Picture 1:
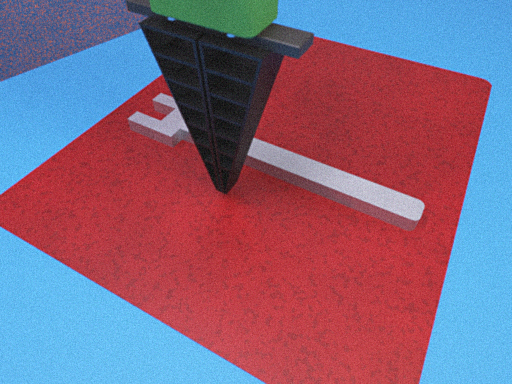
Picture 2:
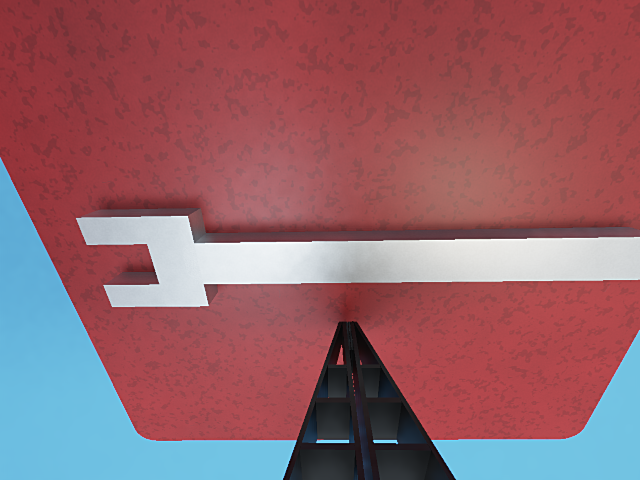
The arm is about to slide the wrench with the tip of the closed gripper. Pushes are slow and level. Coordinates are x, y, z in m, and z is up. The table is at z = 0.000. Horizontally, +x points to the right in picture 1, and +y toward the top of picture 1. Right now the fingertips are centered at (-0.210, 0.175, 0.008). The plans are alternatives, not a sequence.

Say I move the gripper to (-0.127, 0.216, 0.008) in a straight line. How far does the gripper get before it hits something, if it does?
About 0.031 m

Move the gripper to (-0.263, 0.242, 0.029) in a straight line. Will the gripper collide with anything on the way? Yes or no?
No

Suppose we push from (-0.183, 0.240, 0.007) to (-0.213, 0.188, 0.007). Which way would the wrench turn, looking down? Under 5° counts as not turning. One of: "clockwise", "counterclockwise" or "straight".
counterclockwise

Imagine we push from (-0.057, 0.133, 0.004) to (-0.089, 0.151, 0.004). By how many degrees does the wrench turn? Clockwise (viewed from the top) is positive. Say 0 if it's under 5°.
0

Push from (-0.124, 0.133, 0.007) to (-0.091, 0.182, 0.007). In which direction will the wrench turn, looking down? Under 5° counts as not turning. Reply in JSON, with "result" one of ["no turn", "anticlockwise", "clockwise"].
{"result": "anticlockwise"}

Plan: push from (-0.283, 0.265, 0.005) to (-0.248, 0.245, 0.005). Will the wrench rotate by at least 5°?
No.

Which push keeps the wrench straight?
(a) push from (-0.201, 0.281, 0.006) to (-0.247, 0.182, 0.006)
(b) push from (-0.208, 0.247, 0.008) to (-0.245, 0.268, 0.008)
(b)

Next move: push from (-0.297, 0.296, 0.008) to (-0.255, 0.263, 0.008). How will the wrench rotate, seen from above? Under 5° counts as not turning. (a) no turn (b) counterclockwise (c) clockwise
a

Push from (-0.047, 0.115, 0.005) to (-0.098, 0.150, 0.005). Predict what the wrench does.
It slides along with almost no turn.

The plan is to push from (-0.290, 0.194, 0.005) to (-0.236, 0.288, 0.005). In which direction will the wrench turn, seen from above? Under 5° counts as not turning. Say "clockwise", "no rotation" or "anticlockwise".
clockwise
